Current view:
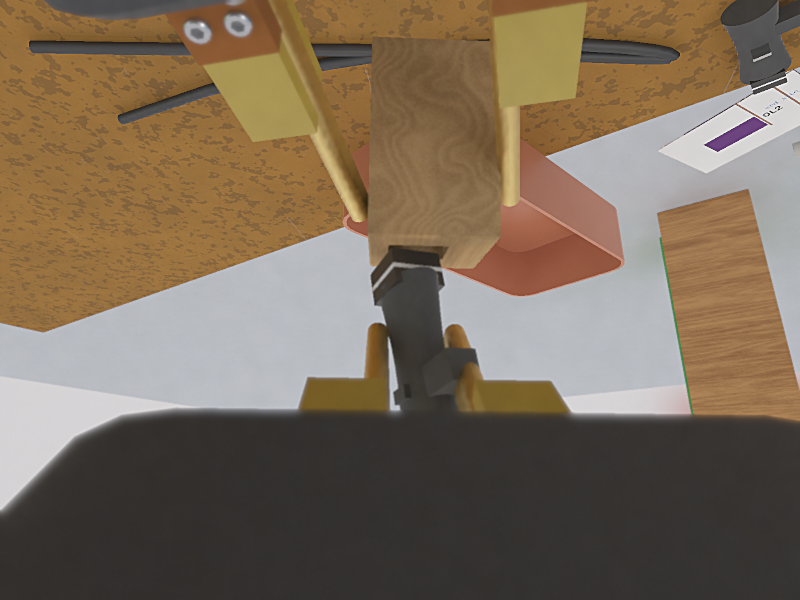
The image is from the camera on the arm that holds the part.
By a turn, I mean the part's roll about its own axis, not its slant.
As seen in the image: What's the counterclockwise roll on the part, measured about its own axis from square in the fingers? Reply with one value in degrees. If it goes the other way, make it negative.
-22.9

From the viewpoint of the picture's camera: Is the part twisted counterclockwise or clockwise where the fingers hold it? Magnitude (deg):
22.9° clockwise

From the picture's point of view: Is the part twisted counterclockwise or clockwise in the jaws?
clockwise
